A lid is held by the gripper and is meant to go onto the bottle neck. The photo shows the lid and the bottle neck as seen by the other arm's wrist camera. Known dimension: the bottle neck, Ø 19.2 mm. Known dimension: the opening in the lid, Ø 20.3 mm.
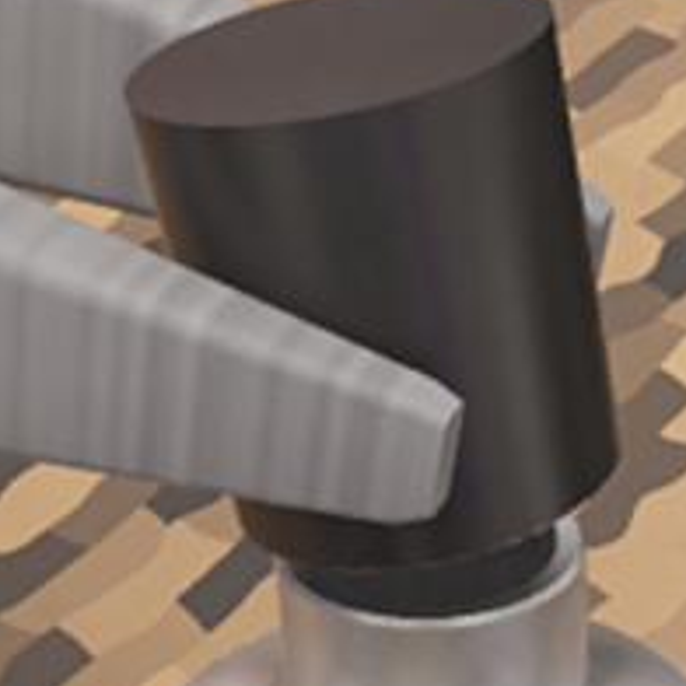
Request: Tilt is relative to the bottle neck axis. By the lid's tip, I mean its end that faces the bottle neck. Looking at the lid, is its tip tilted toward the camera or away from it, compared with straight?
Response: toward

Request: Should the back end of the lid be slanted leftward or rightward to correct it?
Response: It should be slanted rightward.
